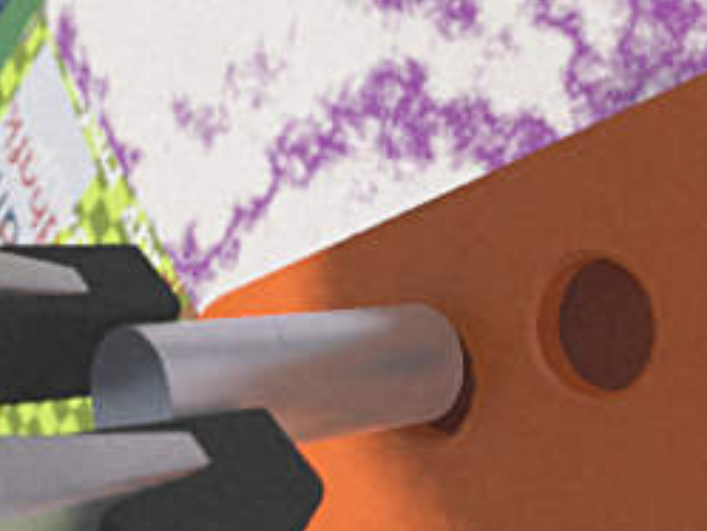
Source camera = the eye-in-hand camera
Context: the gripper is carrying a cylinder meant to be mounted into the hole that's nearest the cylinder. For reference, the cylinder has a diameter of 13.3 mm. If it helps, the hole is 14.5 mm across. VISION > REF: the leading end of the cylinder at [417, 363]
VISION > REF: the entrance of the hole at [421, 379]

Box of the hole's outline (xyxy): [377, 318, 469, 440]
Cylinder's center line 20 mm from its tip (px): [284, 381]
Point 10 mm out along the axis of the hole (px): [362, 388]
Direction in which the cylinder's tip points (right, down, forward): [0.77, -0.02, 0.63]
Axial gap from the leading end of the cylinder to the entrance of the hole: 4 mm
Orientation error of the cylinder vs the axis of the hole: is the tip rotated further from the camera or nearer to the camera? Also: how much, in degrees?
0.0°
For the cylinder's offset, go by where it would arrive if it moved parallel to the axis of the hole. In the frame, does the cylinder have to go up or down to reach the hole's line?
It has to go down in the frame.
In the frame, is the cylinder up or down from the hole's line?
It's up from the line in the frame.
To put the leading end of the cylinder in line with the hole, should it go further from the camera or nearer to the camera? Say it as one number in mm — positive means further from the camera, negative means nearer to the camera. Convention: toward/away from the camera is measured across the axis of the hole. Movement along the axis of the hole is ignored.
3
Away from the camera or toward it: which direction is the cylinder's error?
Toward the camera.
